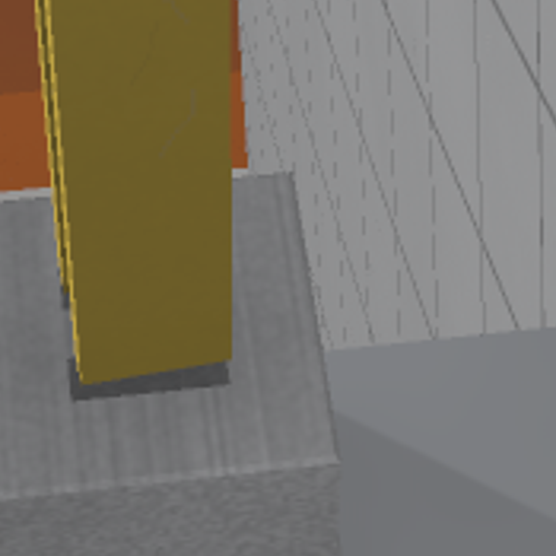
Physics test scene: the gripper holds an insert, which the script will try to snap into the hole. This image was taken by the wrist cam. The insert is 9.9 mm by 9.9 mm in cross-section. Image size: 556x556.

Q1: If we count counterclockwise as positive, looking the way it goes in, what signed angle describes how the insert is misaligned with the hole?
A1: 4°
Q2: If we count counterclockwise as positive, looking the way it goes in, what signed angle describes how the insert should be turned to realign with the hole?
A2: -4°
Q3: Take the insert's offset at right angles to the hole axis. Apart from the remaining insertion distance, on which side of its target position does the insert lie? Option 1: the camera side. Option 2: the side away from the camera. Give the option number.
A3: 1
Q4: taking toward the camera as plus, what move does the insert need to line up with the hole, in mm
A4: -2 mm
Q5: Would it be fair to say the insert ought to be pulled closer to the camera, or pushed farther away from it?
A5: pushed
